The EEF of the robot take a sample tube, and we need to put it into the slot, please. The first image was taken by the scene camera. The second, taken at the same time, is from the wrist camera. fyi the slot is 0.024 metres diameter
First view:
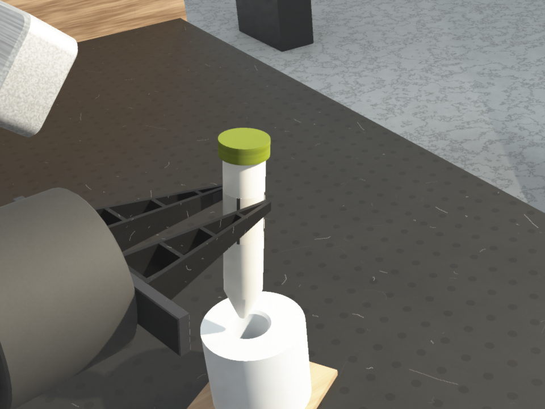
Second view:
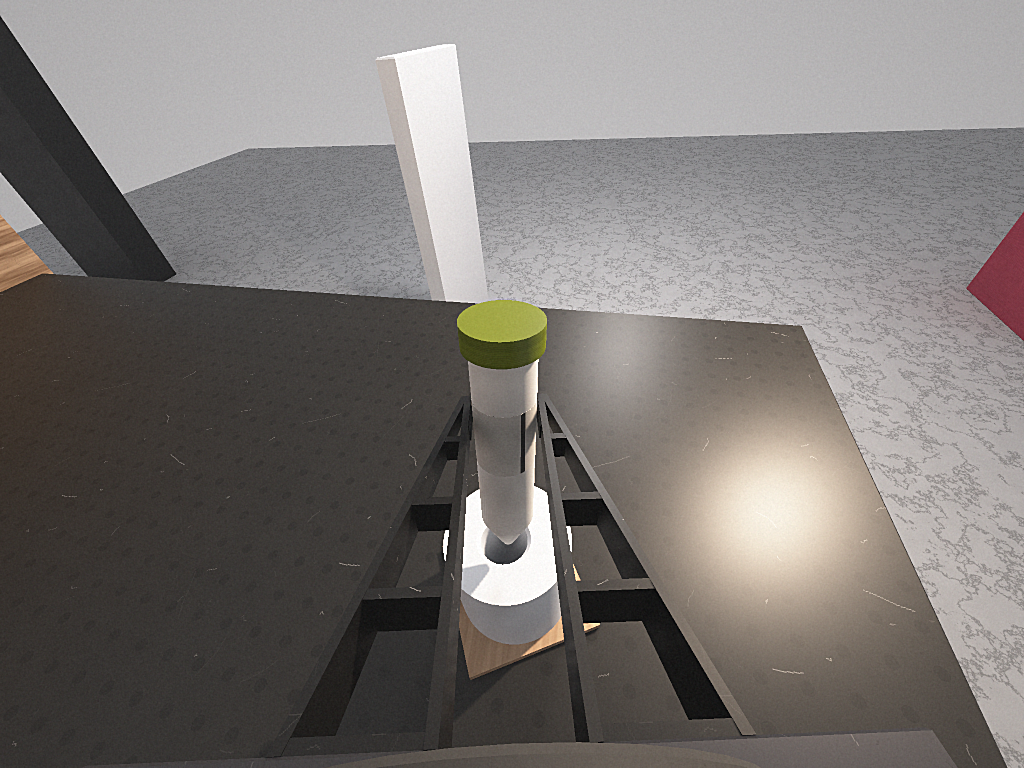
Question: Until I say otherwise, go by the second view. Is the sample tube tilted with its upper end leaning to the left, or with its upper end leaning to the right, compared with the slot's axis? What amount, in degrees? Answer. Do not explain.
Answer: 4.6 degrees right
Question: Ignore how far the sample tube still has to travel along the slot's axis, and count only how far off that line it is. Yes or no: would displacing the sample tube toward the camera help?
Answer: No
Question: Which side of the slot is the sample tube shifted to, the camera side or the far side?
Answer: The camera side, 6.6 mm.
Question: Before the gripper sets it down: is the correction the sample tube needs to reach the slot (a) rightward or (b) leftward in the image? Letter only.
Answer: b
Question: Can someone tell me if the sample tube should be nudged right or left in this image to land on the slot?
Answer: It should be nudged left.
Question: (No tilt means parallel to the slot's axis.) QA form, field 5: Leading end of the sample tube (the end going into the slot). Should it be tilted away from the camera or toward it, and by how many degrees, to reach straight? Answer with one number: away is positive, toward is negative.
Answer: 5.1°
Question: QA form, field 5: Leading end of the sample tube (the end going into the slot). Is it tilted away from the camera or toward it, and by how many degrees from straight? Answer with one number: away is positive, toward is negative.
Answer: -5.1°
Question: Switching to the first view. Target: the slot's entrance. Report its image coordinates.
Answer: (249, 324)
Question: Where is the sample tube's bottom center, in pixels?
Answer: (242, 315)
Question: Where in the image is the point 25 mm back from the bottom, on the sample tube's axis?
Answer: (243, 281)
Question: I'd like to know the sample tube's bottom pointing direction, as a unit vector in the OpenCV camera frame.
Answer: [-0.03, 0.87, 0.49]
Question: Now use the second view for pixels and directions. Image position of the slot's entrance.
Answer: (503, 539)
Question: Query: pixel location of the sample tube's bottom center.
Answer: (508, 538)
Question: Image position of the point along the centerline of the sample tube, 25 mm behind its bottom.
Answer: (507, 505)
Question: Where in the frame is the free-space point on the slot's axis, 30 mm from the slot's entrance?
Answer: (497, 507)
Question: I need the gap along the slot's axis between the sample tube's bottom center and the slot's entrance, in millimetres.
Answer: 12.2
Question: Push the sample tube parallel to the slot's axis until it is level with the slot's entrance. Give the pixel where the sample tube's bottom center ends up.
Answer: (510, 550)
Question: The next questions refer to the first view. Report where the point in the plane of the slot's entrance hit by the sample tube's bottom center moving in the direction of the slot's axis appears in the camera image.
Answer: (245, 331)
